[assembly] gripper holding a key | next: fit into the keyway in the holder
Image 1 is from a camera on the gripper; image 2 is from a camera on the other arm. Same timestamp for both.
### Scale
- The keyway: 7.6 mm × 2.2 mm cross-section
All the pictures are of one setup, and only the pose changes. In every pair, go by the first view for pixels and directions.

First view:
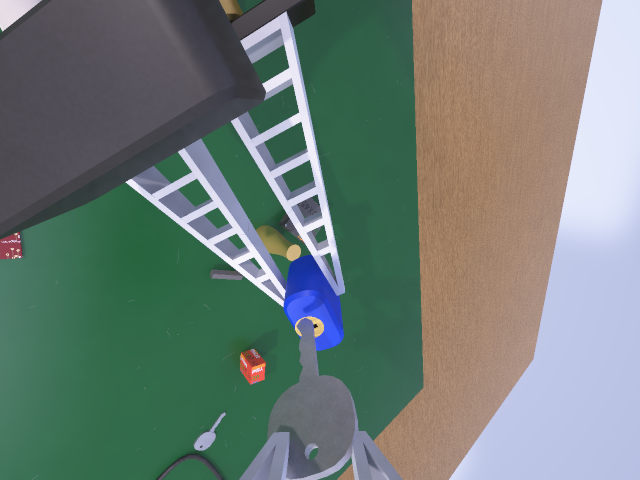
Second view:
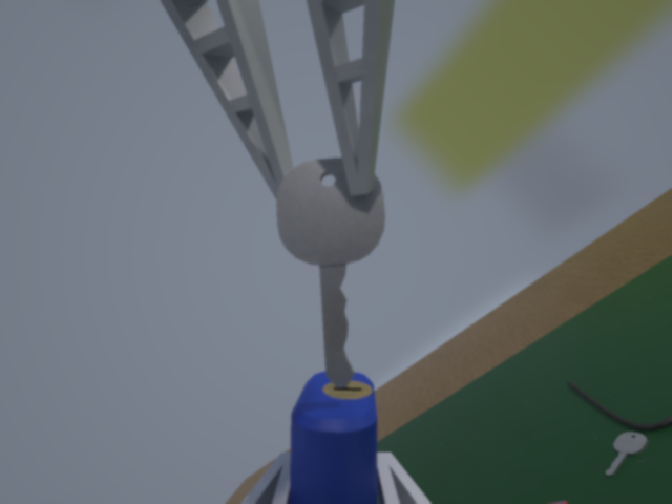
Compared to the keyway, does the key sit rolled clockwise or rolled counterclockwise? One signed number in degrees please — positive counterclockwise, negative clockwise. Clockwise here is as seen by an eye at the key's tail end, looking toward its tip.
0.2

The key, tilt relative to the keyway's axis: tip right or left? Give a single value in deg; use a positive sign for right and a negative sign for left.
-4.8

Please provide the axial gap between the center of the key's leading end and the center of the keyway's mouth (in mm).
4

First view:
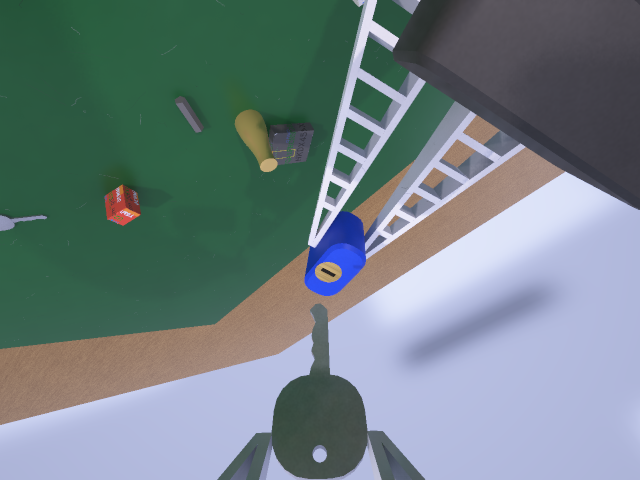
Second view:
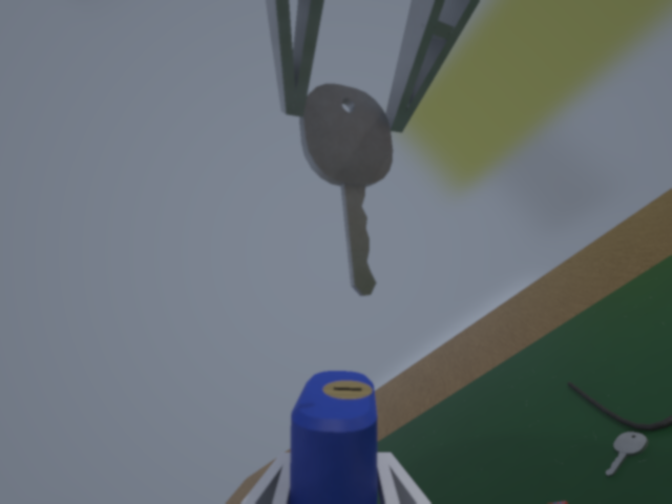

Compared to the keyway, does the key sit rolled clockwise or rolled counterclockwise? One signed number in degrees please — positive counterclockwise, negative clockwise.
32.7

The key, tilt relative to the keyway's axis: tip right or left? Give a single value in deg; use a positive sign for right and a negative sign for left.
-5.2

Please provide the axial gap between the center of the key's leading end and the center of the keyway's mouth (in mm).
25

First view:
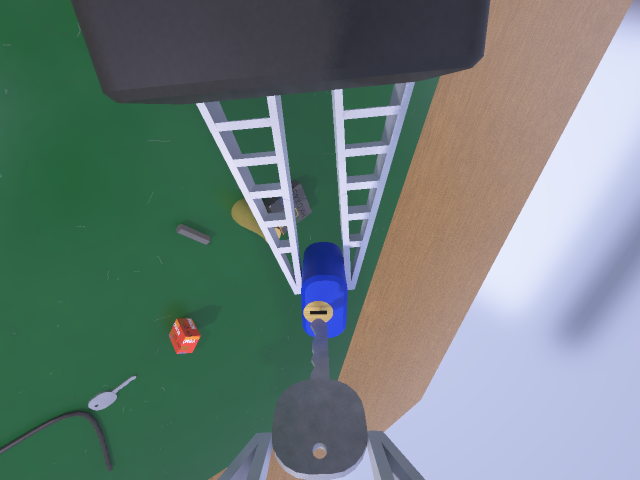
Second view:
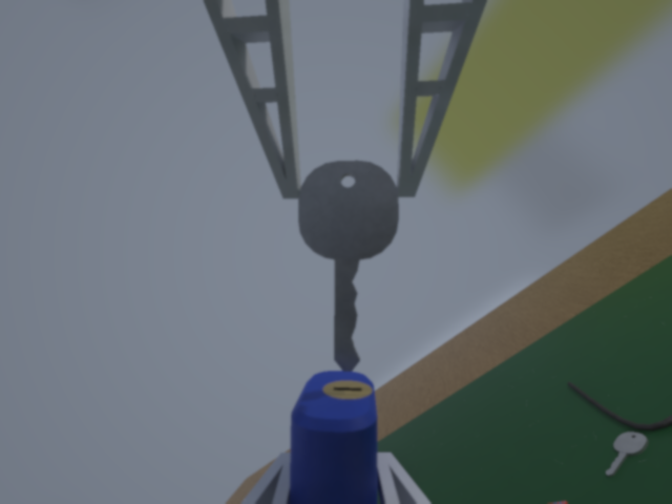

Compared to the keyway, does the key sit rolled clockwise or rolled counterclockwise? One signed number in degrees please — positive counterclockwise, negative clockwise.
0.0

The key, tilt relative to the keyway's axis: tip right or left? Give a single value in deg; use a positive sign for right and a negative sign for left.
0.0

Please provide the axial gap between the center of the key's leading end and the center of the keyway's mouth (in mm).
5

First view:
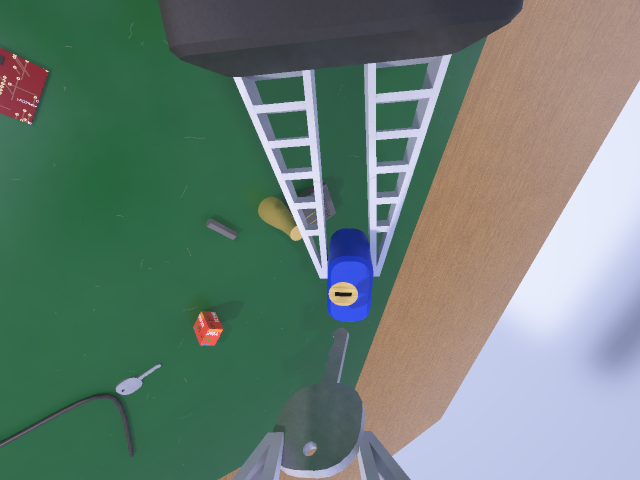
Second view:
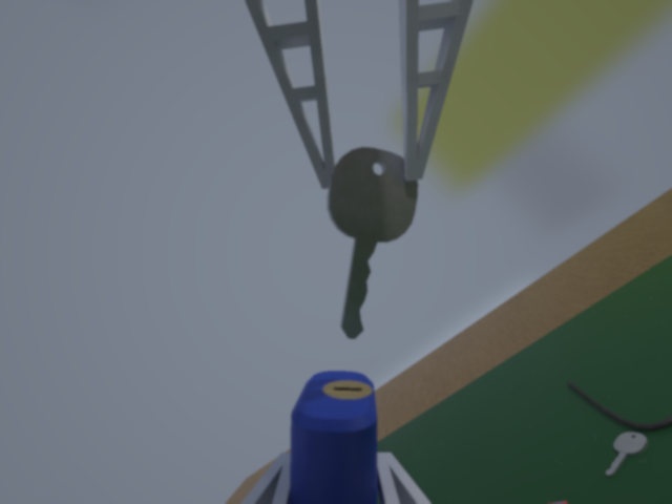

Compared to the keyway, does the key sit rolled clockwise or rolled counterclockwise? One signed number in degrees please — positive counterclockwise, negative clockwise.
18.9

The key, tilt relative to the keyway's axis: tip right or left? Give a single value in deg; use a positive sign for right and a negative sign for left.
8.9

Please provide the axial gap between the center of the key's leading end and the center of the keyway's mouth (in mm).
12
